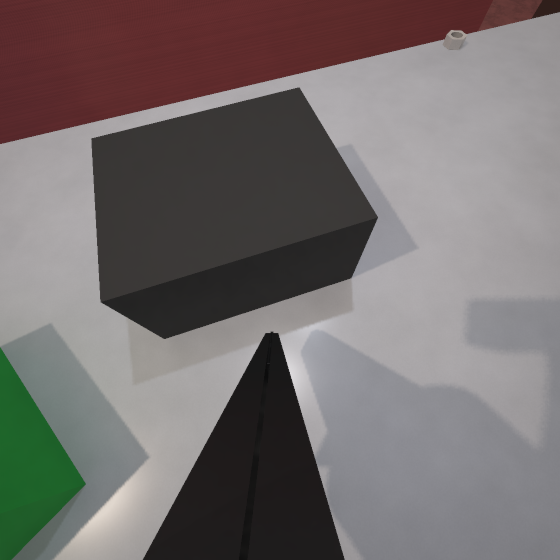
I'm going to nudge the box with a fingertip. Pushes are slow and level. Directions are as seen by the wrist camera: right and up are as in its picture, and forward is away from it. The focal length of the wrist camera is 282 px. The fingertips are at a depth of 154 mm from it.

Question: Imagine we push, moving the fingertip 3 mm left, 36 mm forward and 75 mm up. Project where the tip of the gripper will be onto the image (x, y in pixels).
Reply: (269, 220)

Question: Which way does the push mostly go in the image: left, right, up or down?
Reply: up

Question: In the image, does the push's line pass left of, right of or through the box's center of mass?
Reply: Right of it

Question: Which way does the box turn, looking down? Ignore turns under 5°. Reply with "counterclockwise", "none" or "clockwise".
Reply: counterclockwise
